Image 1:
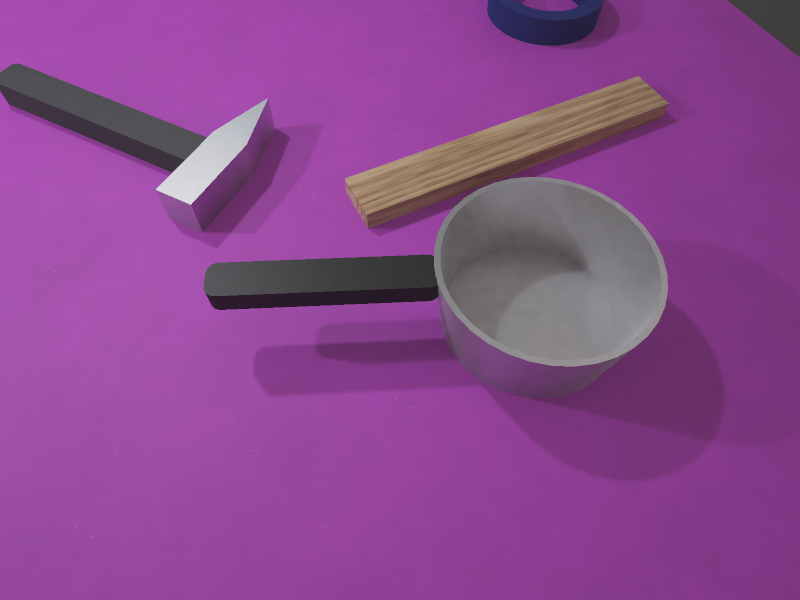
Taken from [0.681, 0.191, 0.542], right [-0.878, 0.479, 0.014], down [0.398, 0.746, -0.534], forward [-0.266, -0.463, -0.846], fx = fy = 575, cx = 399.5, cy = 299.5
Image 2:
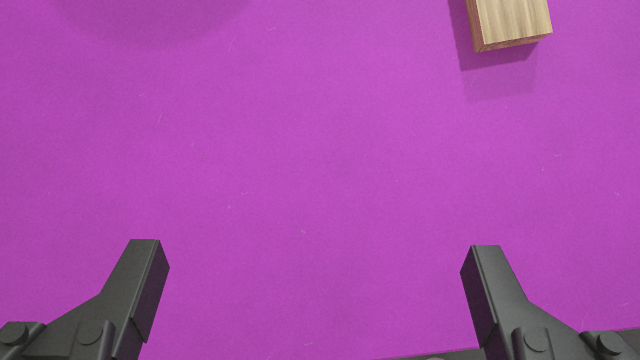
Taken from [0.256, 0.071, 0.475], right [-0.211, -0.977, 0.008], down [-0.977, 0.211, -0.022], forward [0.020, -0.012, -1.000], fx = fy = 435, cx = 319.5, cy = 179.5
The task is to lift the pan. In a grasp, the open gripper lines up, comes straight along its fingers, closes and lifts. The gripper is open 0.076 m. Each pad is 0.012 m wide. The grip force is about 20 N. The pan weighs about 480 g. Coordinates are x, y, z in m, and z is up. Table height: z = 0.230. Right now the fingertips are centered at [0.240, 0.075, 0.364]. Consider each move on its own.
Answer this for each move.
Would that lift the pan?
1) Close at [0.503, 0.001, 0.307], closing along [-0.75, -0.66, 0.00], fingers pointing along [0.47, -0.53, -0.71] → No
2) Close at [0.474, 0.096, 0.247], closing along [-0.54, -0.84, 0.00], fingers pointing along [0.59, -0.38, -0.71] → No
